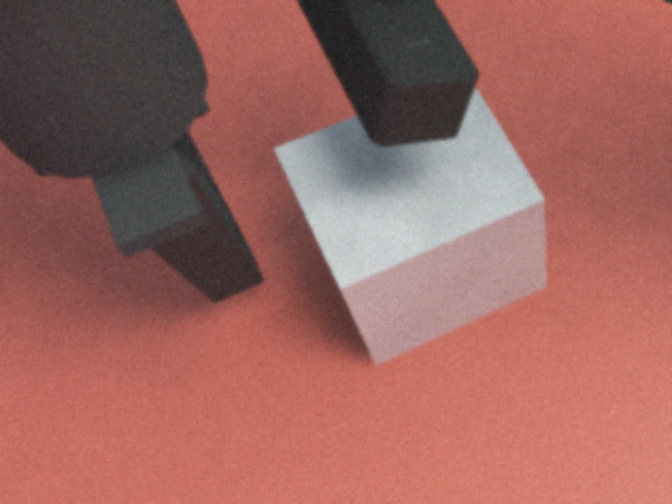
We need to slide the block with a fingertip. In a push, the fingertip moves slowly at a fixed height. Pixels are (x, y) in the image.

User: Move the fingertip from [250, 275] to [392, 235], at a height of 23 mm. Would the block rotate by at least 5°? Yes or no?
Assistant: No
